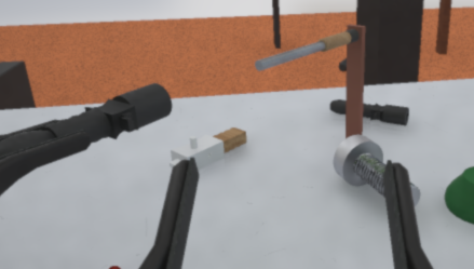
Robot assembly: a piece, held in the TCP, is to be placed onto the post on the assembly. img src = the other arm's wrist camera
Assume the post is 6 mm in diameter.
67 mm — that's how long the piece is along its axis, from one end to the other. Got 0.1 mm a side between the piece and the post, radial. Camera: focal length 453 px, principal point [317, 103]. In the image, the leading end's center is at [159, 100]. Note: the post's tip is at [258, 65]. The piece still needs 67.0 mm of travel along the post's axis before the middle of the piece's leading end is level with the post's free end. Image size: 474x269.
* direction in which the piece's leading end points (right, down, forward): [0.51, -0.31, 0.80]
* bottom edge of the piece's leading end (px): [166, 116]
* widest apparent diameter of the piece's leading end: 36 px
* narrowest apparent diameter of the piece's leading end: 22 px
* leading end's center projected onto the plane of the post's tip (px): [267, 65]
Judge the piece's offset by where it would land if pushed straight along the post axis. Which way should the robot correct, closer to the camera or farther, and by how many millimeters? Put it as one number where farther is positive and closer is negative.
+7 mm
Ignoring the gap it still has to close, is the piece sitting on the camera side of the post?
Yes
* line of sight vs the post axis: 48°
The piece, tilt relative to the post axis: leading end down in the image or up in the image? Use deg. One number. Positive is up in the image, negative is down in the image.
3
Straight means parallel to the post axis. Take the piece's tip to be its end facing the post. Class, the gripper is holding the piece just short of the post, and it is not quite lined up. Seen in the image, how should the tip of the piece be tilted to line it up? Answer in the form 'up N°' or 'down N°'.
down 3°
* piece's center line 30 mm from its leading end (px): [97, 124]
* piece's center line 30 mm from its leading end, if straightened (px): [91, 122]
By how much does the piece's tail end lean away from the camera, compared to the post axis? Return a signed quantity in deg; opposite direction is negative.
-7
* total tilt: 7°
